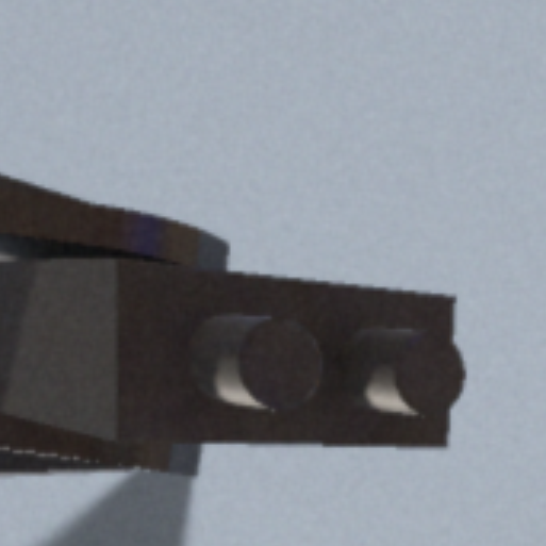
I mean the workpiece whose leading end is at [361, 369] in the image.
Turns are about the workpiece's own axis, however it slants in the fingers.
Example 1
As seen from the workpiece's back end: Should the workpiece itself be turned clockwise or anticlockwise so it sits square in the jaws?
anticlockwise

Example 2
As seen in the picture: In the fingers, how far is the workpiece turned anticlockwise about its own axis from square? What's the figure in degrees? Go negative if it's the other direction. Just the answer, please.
8.5

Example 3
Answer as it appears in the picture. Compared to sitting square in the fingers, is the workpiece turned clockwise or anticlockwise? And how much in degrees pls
8.5° anticlockwise
